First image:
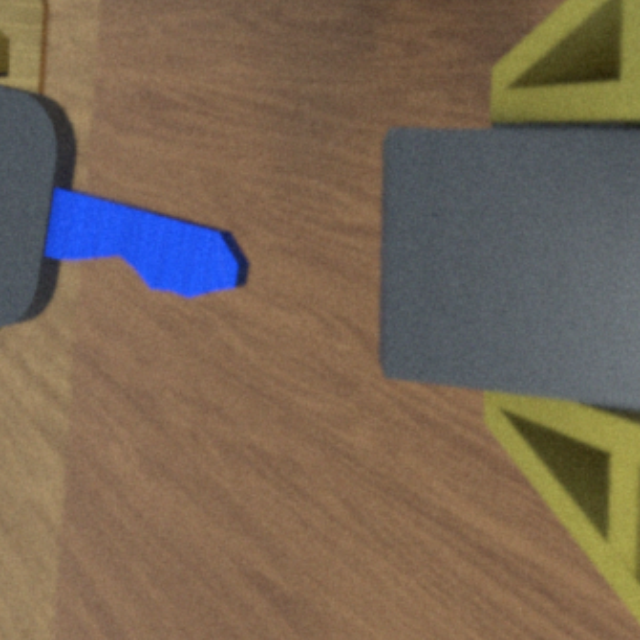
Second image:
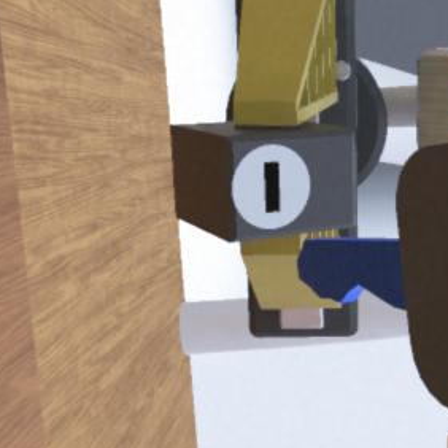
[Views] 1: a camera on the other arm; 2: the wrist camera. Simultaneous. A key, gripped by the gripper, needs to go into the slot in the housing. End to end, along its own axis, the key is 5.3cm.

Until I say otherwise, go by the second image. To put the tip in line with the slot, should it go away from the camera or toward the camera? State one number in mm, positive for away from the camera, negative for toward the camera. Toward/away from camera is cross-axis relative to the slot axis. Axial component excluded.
5.6
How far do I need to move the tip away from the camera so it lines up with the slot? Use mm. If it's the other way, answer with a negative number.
5.6
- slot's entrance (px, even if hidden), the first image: (463, 236)
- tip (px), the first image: (242, 275)
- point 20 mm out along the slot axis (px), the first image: (266, 224)
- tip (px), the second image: (305, 268)
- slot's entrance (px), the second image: (272, 187)
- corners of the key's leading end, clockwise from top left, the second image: (296, 260), (311, 258), (313, 275), (298, 278)
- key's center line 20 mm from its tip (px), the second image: (387, 273)
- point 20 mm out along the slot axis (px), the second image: (331, 205)
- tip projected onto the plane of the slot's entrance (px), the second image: (221, 230)
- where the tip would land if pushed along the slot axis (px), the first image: (498, 296)
